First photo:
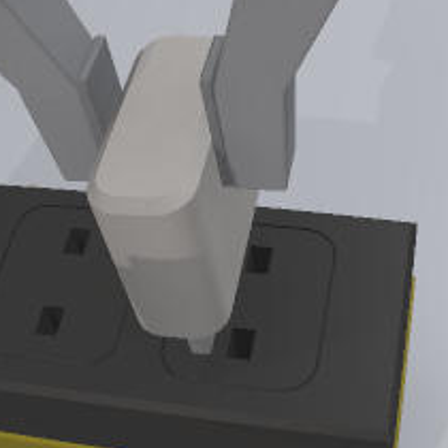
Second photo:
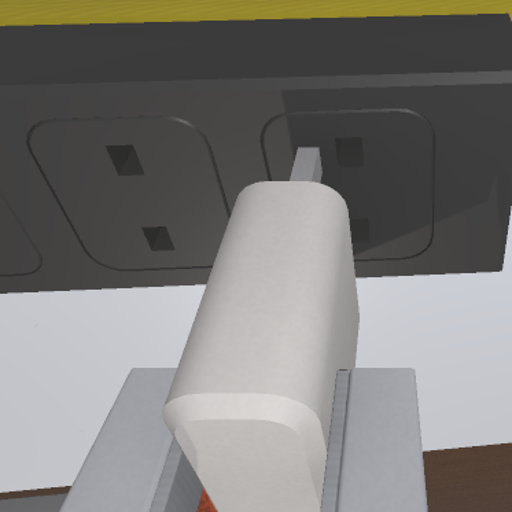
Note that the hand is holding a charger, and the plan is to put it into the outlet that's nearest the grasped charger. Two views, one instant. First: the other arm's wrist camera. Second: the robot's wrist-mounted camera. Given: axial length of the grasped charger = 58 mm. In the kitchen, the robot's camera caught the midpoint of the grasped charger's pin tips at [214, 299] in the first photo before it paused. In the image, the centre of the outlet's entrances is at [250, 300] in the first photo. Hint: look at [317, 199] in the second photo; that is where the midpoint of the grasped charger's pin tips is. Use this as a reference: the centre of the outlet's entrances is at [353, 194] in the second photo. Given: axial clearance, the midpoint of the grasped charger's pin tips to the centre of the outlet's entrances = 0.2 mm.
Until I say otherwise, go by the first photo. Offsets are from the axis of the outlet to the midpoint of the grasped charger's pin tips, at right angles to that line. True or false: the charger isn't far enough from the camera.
False

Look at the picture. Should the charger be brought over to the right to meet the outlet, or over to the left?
right

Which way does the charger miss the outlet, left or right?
left

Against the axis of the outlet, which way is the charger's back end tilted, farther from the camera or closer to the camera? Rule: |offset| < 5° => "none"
none

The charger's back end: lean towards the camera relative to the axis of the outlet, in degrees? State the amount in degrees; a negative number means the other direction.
-1

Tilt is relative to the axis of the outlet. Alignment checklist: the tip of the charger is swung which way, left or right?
right

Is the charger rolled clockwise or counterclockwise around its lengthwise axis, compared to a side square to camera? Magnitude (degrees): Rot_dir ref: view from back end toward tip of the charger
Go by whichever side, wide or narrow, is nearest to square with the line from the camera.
Clockwise, 25°
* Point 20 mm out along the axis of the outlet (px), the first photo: [243, 245]
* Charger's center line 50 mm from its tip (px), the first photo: [170, 141]
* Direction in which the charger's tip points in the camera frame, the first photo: [0.08, 0.51, 0.85]
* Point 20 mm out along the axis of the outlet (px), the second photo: [350, 266]
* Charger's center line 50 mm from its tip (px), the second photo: [271, 431]
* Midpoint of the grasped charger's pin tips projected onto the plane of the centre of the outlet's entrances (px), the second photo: [317, 198]
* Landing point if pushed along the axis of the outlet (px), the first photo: [214, 299]

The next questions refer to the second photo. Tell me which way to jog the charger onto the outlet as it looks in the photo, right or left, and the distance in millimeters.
Right, 8 millimeters

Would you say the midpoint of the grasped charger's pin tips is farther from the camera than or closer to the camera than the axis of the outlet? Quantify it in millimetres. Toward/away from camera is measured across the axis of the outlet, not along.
Farther, 2 mm

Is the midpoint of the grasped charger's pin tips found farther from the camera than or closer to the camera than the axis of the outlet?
Farther
